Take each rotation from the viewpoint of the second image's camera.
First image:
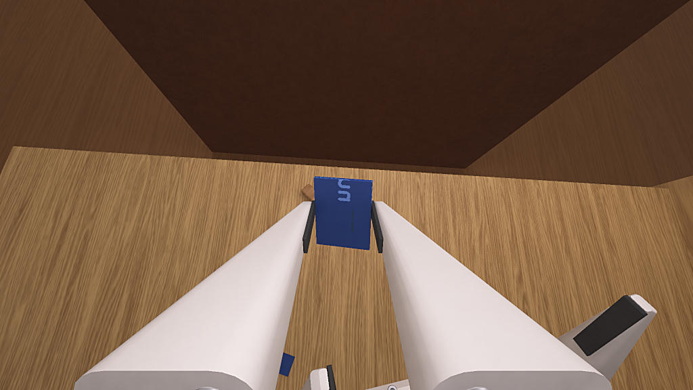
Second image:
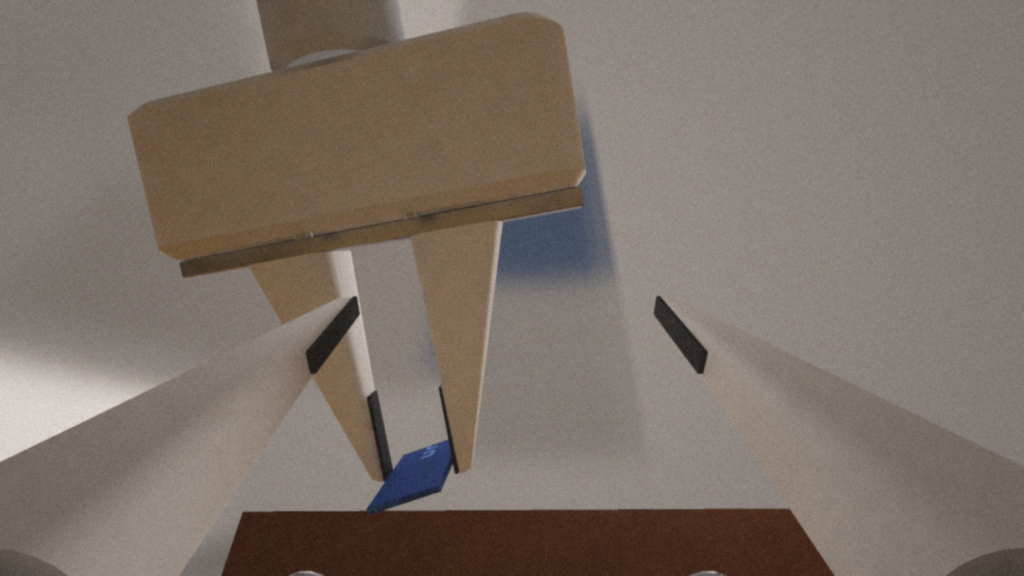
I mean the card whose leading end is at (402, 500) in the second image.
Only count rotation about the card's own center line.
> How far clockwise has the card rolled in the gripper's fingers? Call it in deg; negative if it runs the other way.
-12
